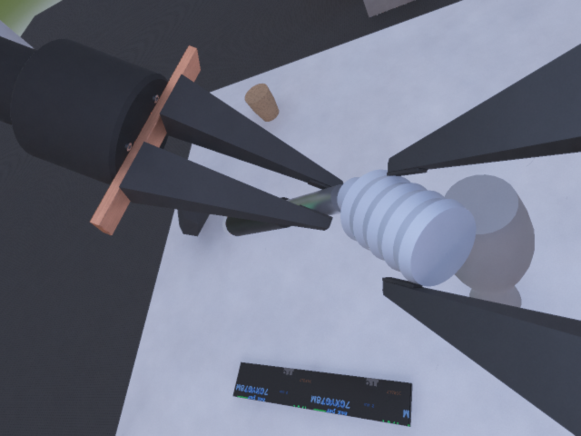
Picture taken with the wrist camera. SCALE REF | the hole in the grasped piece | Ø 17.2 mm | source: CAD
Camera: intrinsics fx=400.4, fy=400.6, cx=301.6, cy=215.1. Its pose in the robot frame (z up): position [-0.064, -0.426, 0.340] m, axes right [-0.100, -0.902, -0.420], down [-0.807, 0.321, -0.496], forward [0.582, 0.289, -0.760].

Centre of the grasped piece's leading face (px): [353, 195]
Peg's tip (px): [342, 198]
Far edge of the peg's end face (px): [353, 195]
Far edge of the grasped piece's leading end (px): [368, 192]
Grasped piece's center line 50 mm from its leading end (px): [416, 232]
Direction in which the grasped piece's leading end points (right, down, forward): [-0.47, -0.37, 0.80]
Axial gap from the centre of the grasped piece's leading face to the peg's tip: 13.1 mm
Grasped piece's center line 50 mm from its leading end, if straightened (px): [424, 177]
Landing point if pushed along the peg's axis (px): [338, 198]
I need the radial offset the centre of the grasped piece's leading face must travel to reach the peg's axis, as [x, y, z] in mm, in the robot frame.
[0.8, -1.8, -2.0]
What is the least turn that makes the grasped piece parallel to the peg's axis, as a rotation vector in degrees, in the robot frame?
[-5, 17, 22]
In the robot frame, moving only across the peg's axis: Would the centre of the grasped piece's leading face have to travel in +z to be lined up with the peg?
No
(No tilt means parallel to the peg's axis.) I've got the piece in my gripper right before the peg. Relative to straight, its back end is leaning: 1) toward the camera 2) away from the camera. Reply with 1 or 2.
1
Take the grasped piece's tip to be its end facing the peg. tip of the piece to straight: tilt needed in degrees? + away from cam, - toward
-8°
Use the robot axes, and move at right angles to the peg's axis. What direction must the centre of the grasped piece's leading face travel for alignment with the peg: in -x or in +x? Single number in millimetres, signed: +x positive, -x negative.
0.8
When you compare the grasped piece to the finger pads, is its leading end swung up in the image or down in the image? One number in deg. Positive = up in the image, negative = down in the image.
21
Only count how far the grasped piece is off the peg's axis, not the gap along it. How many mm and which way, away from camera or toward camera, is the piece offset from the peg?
2.8 mm toward the camera.
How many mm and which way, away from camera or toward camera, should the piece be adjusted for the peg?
2.8 mm away from the camera.
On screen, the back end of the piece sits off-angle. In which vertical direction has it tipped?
Down
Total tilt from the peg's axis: 28 degrees
